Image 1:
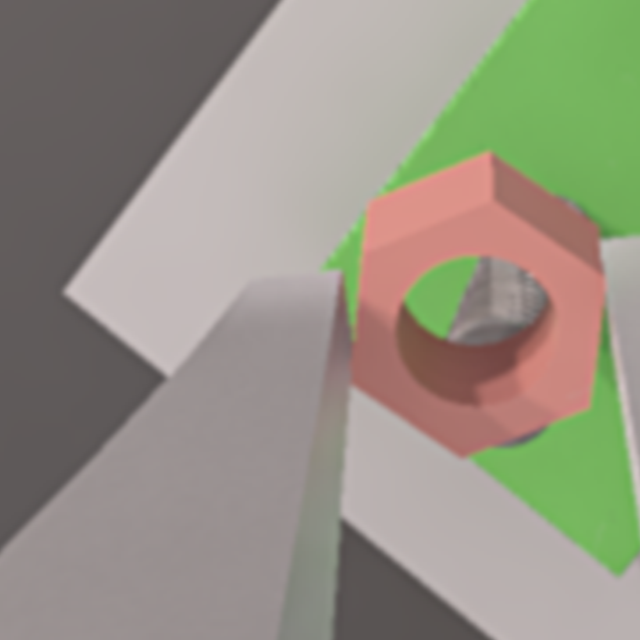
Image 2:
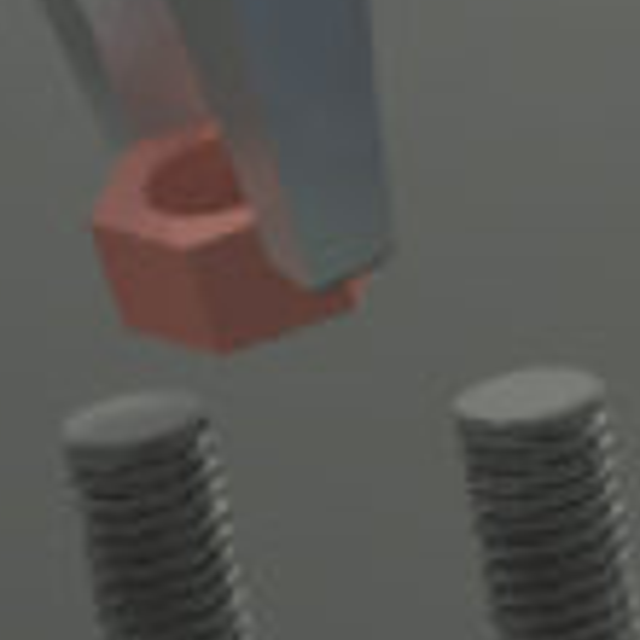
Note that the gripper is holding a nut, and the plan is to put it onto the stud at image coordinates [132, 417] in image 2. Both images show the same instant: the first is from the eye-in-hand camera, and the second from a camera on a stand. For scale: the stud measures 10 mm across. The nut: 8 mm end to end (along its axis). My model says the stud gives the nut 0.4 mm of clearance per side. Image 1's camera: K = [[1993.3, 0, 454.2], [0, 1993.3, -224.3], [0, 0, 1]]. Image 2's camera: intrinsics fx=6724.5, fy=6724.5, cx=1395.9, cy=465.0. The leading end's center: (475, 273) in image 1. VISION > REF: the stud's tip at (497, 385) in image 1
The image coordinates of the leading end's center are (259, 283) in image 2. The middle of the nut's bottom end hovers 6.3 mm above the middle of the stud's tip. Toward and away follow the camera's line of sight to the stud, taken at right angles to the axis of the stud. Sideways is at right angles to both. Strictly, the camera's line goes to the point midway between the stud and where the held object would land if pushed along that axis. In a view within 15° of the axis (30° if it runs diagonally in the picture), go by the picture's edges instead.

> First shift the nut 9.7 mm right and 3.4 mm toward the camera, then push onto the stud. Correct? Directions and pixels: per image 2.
No. That move goes the wrong way. Tilt the nut's back end 6.0° right and 10.0° away from the camera, pivoting on its leading end. Move the nut 9.7 mm left and 3.4 mm toward the camera. Then slide it straight on.
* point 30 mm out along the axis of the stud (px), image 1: (435, 569)
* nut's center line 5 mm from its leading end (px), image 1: (476, 306)
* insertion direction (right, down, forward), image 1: [0.14, -0.06, 0.99]
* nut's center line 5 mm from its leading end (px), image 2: (238, 218)
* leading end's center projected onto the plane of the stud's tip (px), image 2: (276, 372)
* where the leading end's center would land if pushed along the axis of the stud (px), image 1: (487, 247)
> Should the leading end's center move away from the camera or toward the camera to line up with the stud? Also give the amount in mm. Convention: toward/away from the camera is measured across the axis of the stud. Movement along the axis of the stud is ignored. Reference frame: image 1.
away, 9.3 mm
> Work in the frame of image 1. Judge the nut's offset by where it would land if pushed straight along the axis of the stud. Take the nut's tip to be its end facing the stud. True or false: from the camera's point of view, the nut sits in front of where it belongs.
True
